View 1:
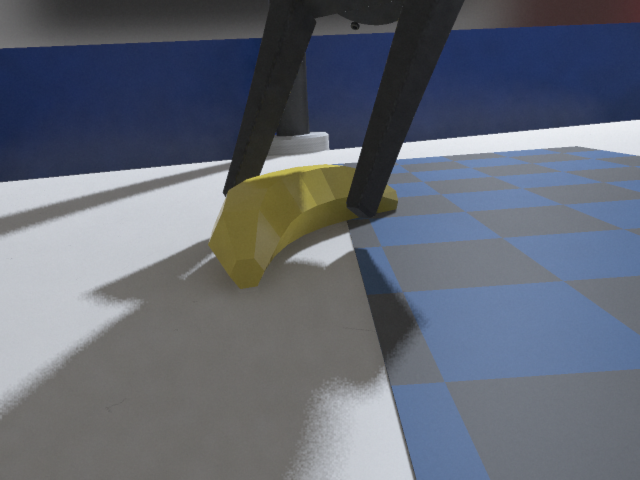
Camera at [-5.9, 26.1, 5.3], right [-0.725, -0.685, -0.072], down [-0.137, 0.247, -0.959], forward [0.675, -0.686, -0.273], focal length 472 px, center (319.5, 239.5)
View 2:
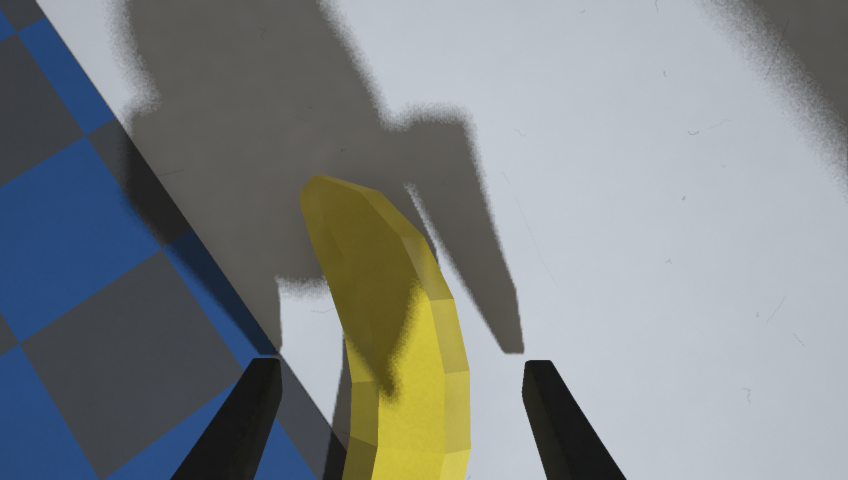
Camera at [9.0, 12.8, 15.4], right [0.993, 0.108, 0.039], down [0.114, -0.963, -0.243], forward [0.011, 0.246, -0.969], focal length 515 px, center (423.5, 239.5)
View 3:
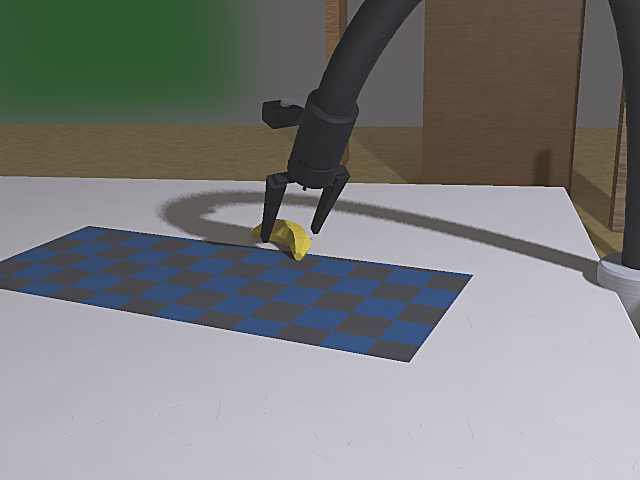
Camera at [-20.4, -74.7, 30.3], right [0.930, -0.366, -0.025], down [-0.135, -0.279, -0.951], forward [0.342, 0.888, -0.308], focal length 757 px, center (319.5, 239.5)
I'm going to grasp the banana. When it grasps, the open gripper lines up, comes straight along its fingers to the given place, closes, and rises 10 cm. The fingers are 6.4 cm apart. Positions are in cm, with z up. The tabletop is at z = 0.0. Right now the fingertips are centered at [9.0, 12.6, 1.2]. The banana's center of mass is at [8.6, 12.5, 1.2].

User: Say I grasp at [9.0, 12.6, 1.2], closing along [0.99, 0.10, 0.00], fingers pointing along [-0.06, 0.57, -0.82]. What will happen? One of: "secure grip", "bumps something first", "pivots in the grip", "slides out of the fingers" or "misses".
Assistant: secure grip
